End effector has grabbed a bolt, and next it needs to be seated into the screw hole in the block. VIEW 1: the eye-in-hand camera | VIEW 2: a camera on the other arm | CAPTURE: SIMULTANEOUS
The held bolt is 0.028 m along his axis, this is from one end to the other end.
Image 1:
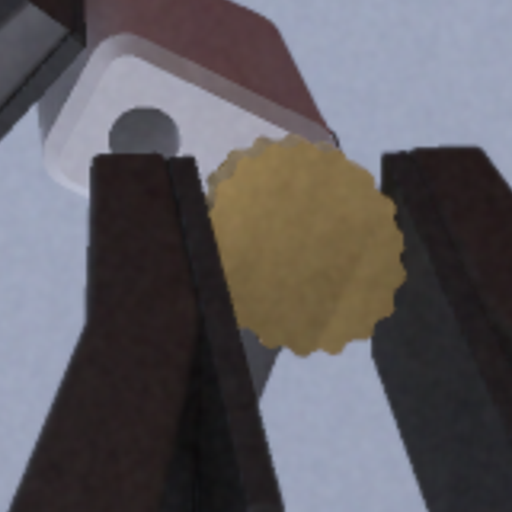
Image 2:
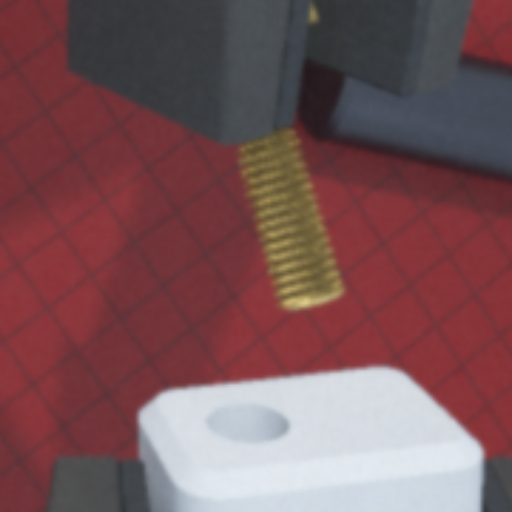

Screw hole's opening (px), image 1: x=144, y=140
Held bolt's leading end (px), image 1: x=245, y=187
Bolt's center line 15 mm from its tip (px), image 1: x=273, y=216
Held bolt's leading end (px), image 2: x=311, y=299
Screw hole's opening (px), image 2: x=248, y=422
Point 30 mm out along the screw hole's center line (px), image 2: x=248, y=70
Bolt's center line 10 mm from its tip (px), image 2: x=278, y=186
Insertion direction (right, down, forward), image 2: [0.03, 0.99, 0.17]
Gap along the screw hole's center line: 9 mm
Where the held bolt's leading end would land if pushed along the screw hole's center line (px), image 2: x=310, y=394
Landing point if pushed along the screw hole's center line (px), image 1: x=227, y=140
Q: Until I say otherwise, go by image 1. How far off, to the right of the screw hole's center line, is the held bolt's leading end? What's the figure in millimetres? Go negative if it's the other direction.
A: 8
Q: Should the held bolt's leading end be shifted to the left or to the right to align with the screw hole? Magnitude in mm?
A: 8 mm left
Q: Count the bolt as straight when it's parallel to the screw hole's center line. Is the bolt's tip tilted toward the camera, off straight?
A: No.
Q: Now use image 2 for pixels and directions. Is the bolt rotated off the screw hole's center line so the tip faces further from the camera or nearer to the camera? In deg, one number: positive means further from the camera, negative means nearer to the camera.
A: -13
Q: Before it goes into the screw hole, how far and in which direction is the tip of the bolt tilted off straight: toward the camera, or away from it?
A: 13° toward the camera
